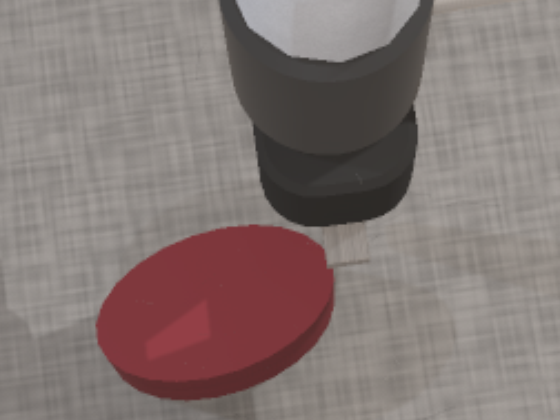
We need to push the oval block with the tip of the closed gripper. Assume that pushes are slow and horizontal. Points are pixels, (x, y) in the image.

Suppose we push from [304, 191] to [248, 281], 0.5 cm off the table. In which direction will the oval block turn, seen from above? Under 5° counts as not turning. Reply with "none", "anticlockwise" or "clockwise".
none
